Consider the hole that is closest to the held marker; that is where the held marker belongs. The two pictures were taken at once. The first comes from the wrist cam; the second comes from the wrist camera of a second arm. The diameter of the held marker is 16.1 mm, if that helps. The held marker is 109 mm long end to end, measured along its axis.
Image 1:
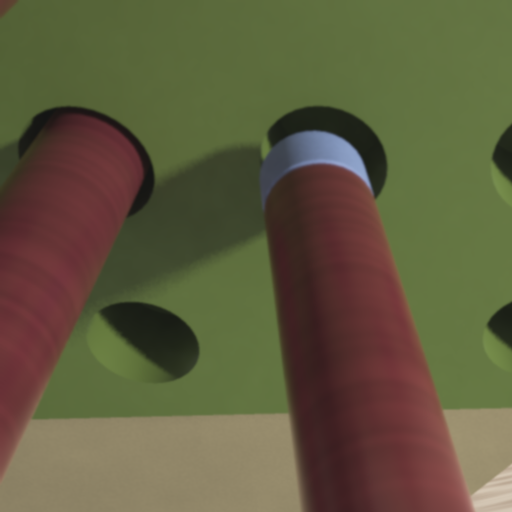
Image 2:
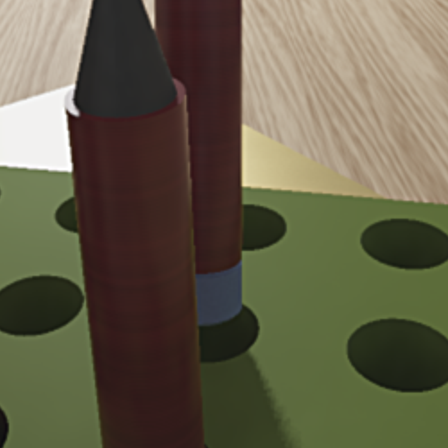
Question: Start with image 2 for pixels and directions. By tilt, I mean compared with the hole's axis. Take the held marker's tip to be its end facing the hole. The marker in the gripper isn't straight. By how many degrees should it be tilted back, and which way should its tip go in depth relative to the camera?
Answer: 11°, tip away from the camera
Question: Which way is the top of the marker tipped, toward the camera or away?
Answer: away
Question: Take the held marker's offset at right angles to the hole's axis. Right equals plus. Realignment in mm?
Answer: 1.3 mm
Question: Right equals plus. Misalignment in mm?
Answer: -1.3 mm
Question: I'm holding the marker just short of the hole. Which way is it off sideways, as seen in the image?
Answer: Left.
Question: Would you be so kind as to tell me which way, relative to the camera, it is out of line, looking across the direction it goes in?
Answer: Toward the camera
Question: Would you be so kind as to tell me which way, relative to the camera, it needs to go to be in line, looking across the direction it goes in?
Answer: Away from the camera
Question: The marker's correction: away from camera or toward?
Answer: Away from the camera.
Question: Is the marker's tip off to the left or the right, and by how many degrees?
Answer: The left, 2°
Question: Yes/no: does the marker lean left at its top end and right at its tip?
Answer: no
